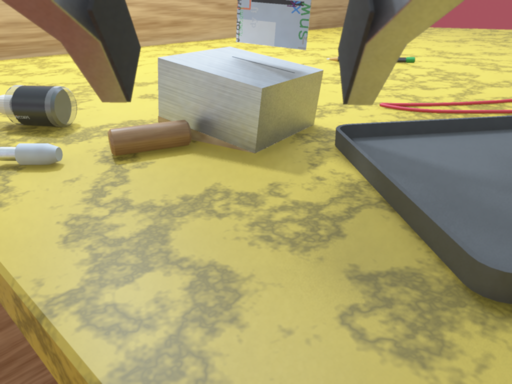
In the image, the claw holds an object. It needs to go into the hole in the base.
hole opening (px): (262, 64)
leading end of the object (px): (270, 45)
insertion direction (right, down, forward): [-0.10, 0.87, 0.49]
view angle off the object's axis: 82°
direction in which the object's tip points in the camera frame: [-0.06, 0.89, 0.45]
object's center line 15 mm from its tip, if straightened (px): (272, 24)
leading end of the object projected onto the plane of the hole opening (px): (268, 62)
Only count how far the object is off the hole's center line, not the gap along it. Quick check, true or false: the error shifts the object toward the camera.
False
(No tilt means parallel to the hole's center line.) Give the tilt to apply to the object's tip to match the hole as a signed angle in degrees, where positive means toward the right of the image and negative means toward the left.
-3°
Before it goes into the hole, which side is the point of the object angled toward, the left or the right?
It's angled toward the right.
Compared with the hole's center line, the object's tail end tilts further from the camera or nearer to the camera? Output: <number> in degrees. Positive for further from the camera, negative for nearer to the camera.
2
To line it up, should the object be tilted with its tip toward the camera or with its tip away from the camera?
Tilt it 2° with its tip away from the camera.
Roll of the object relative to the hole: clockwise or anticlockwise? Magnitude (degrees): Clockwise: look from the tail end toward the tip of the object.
13° anticlockwise
